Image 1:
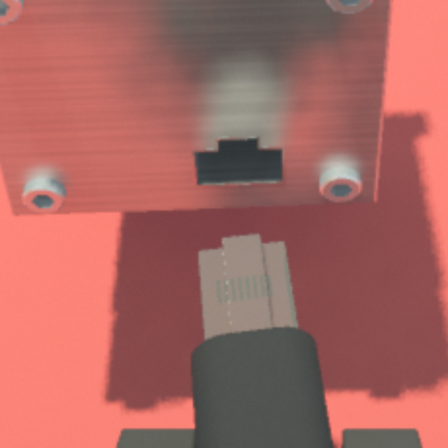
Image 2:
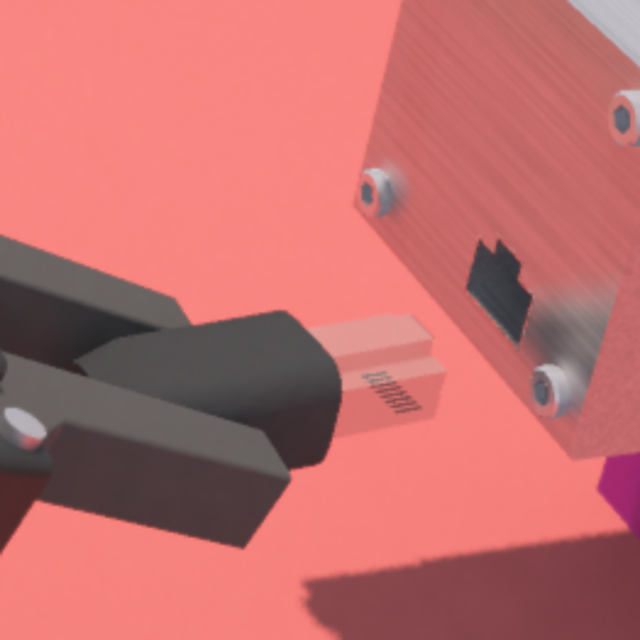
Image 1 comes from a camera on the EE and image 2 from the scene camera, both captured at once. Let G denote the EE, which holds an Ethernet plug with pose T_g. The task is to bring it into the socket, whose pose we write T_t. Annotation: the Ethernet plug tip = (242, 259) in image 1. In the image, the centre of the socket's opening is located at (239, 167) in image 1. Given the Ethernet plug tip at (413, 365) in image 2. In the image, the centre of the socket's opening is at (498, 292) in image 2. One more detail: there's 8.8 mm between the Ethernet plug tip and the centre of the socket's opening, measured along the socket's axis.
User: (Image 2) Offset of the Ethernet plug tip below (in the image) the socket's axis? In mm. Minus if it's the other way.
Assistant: 7
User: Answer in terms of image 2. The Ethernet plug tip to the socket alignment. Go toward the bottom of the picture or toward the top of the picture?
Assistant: up
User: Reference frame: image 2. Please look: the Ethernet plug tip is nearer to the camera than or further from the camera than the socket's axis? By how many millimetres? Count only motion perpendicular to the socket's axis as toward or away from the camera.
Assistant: further, 5 mm
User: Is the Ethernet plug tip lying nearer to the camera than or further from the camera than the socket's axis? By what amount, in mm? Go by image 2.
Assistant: further, 5 mm
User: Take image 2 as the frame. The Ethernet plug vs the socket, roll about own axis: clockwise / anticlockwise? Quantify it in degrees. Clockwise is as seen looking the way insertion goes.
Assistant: 0°
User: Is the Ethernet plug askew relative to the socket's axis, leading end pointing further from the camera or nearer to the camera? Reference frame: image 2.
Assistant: further
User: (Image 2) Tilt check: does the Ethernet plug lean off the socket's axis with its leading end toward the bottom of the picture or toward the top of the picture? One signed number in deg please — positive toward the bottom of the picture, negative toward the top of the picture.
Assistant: -3
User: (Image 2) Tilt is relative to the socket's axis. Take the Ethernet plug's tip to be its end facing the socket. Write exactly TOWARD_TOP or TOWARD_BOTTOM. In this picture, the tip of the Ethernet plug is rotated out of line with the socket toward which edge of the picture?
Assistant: TOWARD_TOP
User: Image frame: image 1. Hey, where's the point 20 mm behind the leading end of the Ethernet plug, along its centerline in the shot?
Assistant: (258, 399)
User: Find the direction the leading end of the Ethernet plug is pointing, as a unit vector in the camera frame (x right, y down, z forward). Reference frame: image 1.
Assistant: [-0.14, -0.62, 0.78]
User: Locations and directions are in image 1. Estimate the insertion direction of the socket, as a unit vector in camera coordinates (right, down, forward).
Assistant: [-0.05, -0.62, 0.78]
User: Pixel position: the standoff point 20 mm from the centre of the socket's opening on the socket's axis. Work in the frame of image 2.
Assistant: (341, 310)
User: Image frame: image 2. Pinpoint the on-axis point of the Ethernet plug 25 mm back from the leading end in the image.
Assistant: (224, 401)
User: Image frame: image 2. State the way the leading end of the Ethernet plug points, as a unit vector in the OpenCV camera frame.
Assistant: [0.91, -0.14, 0.40]
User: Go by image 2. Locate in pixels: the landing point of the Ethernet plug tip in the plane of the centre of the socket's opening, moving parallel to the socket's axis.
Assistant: (481, 357)
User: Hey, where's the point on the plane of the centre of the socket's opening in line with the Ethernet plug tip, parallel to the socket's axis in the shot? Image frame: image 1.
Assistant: (241, 208)
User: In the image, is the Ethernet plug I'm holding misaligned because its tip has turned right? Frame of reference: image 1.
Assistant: No
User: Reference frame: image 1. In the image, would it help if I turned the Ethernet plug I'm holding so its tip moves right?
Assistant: Yes
